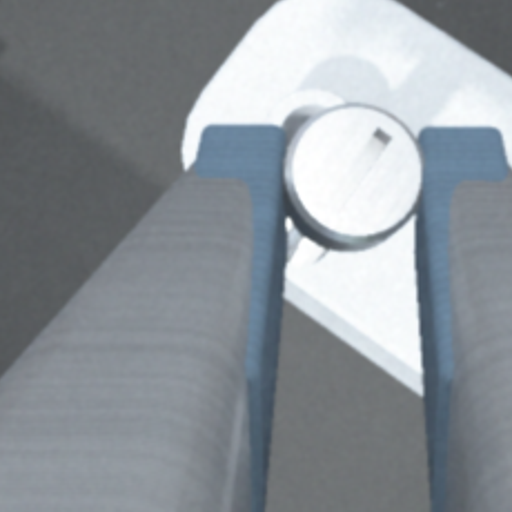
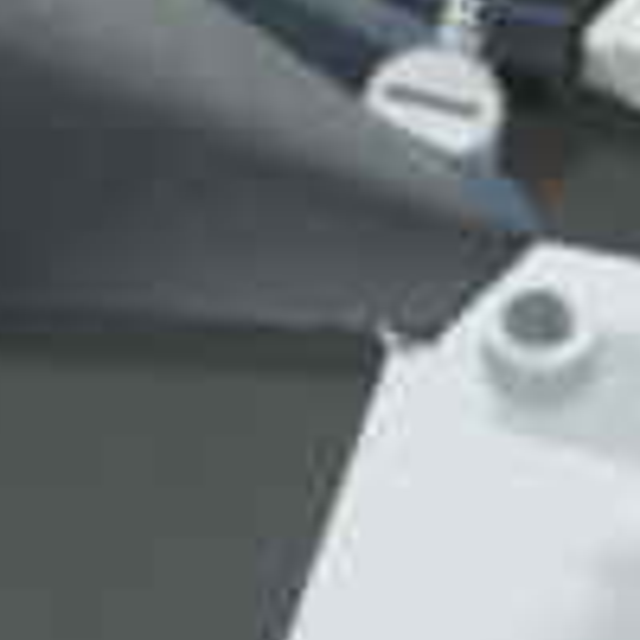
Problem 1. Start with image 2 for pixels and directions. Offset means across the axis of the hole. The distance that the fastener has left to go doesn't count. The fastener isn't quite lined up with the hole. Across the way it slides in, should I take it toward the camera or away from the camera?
away

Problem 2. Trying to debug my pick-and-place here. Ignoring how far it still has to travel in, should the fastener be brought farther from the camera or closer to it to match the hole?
Farther

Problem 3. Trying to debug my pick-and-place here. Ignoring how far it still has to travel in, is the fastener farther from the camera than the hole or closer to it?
Closer

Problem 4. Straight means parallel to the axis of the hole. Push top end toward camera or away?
away

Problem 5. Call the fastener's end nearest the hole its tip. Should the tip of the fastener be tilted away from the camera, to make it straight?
No

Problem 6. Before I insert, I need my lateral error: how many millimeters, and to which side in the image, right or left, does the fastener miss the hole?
11 mm, left

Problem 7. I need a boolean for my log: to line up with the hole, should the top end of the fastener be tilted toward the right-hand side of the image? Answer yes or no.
no
